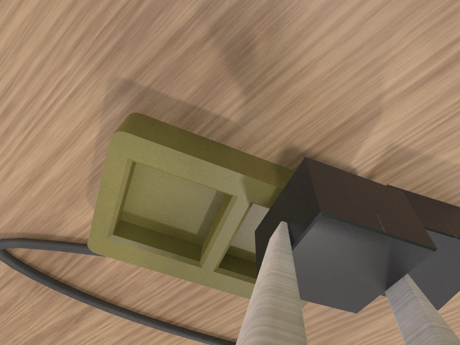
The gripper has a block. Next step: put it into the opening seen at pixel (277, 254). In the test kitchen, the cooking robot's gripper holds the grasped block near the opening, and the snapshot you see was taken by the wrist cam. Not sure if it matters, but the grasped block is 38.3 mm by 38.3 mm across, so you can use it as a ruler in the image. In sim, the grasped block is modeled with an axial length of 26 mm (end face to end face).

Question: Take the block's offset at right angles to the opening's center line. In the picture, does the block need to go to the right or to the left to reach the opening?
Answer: It needs to go to the left.

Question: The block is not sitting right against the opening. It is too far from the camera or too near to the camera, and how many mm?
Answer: Too near to the camera, by 23.2 mm.

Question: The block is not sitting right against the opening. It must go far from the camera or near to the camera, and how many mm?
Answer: Far from the camera, by 23.2 mm.

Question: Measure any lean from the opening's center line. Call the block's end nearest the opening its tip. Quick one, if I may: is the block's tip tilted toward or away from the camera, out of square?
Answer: Toward
